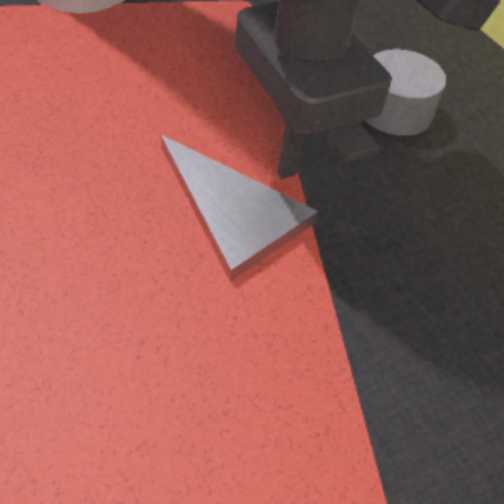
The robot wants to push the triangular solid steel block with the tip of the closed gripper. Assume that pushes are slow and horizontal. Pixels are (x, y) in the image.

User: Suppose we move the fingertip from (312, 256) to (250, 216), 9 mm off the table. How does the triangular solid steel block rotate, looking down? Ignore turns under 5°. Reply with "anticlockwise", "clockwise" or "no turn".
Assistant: no turn

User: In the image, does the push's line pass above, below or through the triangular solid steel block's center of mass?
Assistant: Through it

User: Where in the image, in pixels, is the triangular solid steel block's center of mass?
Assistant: (233, 207)
